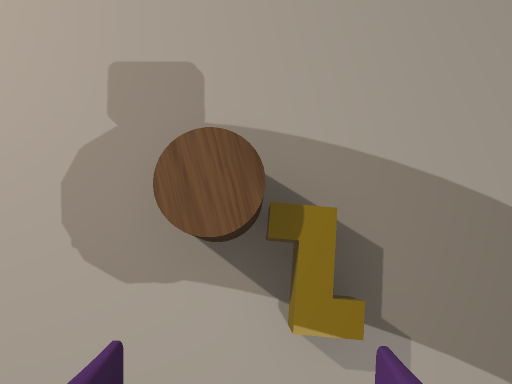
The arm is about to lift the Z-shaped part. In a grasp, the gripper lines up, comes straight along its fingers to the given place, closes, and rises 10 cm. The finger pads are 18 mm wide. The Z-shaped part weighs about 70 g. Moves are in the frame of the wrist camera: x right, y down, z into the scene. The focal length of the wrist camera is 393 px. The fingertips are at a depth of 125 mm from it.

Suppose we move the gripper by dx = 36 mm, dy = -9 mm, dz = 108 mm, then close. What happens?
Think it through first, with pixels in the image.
Open fingertips: [246, 269] and [381, 272]
Their height above the table: 28 mm
Way in: clear.
The fingers overlap it by 7 mm from their tips.
Width at the pads: 21 mm
Once gripped, the pads press on it head-on.
Weight: about 70 g
Center of mass: [311, 268]
The pads can hold that.
Answer: It's held firmly, and lifts cleanly.

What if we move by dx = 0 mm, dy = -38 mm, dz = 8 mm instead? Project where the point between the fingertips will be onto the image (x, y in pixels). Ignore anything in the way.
[250, 246]

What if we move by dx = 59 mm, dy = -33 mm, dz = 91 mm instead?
[359, 234]

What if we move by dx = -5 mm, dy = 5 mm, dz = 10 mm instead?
[235, 368]

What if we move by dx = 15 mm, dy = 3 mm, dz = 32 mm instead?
[288, 340]

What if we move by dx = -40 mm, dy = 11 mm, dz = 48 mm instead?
[159, 343]

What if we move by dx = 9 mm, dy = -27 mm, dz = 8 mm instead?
[277, 278]
